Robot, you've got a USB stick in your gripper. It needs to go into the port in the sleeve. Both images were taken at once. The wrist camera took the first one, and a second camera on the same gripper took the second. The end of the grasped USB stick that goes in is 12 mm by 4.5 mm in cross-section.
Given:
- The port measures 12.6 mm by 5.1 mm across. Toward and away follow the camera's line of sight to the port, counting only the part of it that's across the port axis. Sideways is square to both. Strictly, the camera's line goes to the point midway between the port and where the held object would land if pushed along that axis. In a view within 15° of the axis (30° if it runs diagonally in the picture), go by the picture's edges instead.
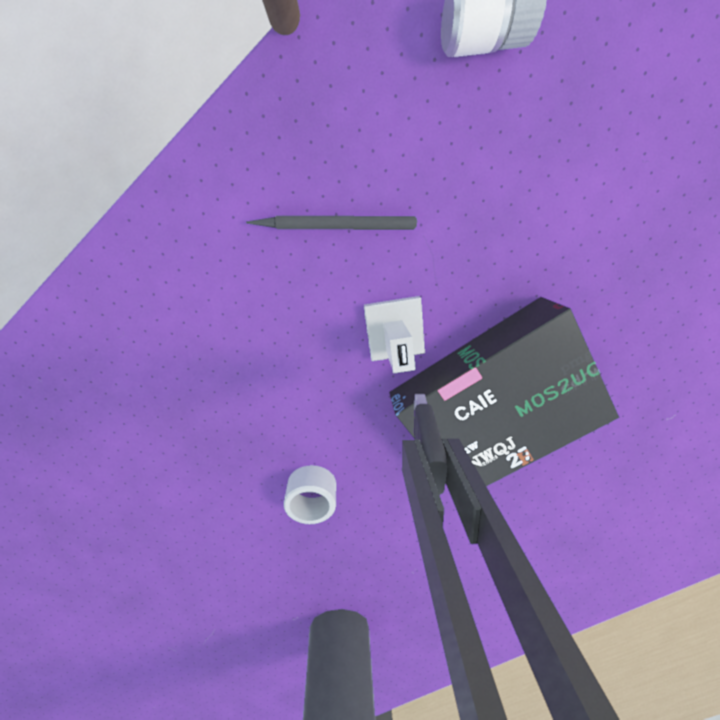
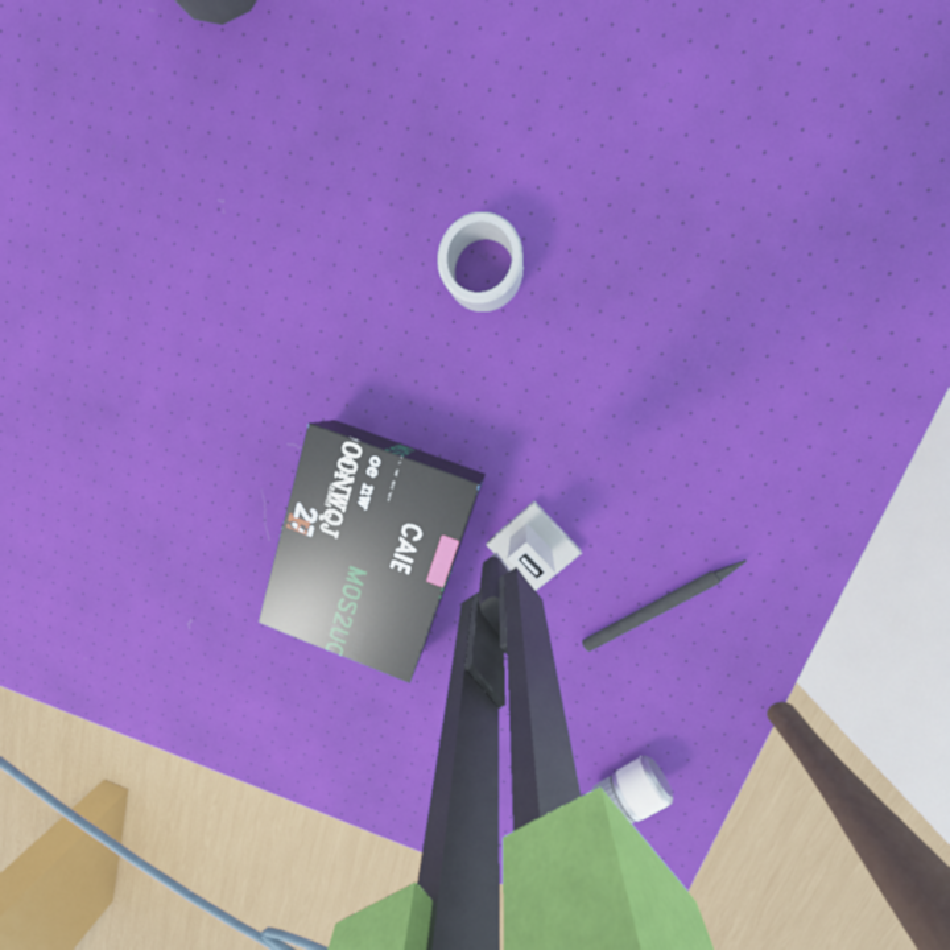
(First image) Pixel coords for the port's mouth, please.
x=402, y=355
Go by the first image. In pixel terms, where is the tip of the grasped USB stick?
x=419, y=404
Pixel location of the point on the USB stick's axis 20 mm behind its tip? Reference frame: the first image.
x=425, y=430
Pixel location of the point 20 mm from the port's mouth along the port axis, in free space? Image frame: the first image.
x=410, y=371
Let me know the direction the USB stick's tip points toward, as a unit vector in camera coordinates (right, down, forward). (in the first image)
[0.06, -0.42, 0.91]
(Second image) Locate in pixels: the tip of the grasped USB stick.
x=501, y=567
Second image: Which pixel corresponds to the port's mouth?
x=531, y=565
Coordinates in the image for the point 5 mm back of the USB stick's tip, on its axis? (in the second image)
x=501, y=571
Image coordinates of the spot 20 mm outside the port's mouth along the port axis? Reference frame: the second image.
x=531, y=585
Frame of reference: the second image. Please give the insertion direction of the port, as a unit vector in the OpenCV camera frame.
[0.14, -0.17, 0.97]
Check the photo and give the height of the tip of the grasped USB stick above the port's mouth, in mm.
26 mm
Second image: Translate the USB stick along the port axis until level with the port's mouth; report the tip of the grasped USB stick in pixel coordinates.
x=504, y=544
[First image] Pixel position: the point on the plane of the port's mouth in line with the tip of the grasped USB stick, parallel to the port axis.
x=408, y=379
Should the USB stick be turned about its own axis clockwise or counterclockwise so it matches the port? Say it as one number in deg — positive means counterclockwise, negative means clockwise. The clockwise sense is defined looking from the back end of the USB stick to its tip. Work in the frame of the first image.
+7
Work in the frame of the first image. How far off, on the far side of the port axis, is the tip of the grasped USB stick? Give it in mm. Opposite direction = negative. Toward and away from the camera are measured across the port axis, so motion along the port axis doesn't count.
+15
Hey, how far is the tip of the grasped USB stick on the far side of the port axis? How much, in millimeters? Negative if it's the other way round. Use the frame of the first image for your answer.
+15
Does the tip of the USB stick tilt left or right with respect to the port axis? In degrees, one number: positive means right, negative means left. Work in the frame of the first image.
+5
